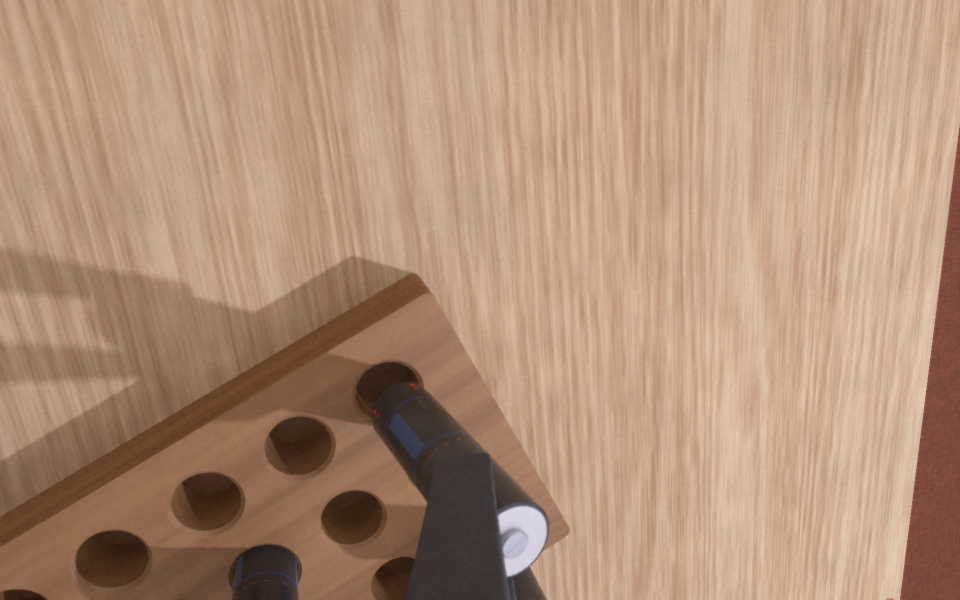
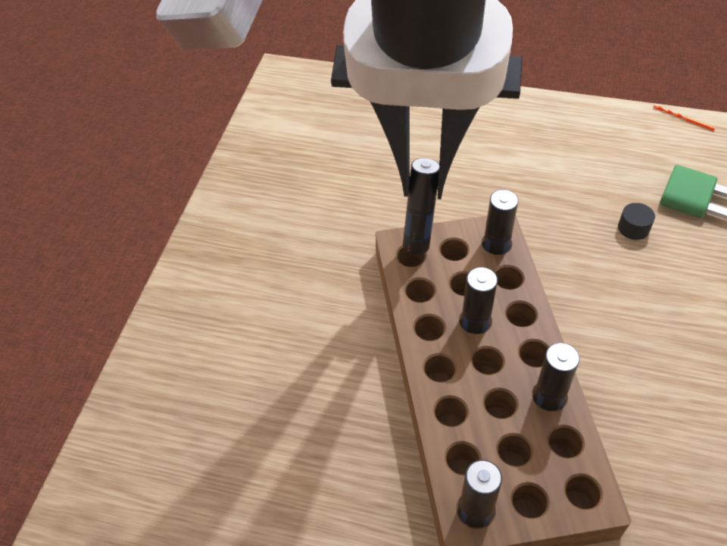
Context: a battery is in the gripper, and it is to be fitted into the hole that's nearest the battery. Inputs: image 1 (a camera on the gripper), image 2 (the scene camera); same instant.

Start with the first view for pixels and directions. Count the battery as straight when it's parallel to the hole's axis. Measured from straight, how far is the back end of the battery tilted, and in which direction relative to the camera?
4°, away from the camera

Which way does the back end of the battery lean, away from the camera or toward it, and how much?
Away from the camera, 4 degrees.

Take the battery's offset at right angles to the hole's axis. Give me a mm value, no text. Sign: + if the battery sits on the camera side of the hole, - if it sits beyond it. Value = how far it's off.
-3.1

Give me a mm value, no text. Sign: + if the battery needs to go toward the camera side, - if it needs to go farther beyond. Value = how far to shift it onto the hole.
3.1

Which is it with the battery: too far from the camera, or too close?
Too far from the camera, 3.1 mm.

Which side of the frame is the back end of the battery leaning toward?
Right

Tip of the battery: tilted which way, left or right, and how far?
10° to the left

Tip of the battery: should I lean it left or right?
Right.

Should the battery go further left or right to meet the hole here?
left

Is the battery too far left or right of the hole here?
right
